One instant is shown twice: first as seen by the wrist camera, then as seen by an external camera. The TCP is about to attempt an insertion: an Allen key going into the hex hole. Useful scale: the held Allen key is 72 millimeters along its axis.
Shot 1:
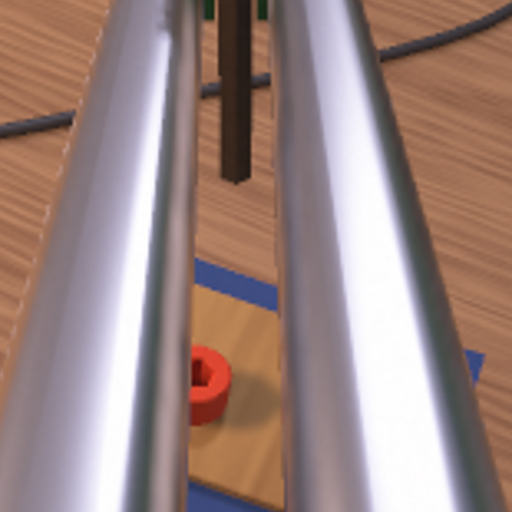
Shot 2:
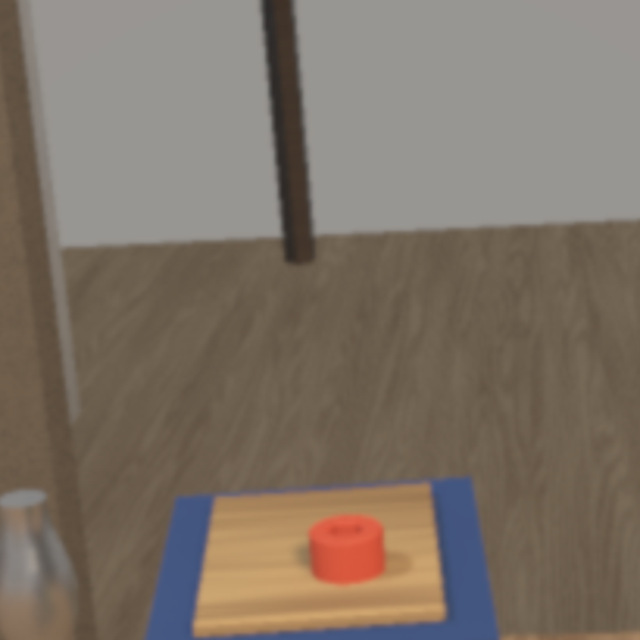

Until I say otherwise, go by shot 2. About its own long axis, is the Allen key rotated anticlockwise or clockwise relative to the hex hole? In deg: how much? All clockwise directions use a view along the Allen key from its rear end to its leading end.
anticlockwise, 20°
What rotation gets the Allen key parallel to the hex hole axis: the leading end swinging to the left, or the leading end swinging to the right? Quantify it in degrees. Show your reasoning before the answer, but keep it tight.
Leading end at x=300, y=260
30 mm back along its center line: x=282, y=53
If it were straight, that would be at x=282, y=47
The difference has a component of 1.0 px to the left
At about 7.35 px/mm, that's 1.0 / 7.35 = 0.1 mm
Its rear end leans asin(0.1 / 30) = 0° that way
Final answer: 0°
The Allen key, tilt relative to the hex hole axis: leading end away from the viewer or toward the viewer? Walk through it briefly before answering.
If it were straight, the Allen key would be seen about 76° from end-on
It's seen about 69° from end-on
Its rear end leans 76 - 69 = 7° toward the viewer, so its leading end points away from the viewer
Final answer: away
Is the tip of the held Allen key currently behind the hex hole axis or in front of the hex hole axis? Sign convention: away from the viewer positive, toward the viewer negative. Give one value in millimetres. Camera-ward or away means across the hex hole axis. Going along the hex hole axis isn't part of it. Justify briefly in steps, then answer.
Shot 2: leading end at x=300, y=260, hex hole at x=345, y=527
Shot 1: leading end at x=235, y=174, hex hole at x=196, y=372
Let g be the gap along the axis, d the offset away from shot 2's camera, and s the offset to the right in shot 2
s ≈ -3.4 mm
In shot 2 it looks 38.3 mm out along the axis: 0.93 g + 0.37 d = 38.3
In shot 1 it looks 1.0 mm across the axis (right is positive): 0.98 d - 0.21 s = 1.0
Solving: g = 41.1 mm, d = 0.3 mm
Final answer: 0.3
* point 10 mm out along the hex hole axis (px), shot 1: x=202, y=333
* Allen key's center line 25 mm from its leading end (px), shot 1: x=235, y=22
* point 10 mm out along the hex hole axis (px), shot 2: x=340, y=464
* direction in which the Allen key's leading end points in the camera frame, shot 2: [0.07, 0.89, 0.45]
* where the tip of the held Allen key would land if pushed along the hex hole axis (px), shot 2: x=322, y=529
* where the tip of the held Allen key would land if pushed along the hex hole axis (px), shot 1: x=204, y=356
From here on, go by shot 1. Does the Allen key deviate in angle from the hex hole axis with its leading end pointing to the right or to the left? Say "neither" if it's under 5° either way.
right
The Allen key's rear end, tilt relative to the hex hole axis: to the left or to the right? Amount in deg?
left, 7°
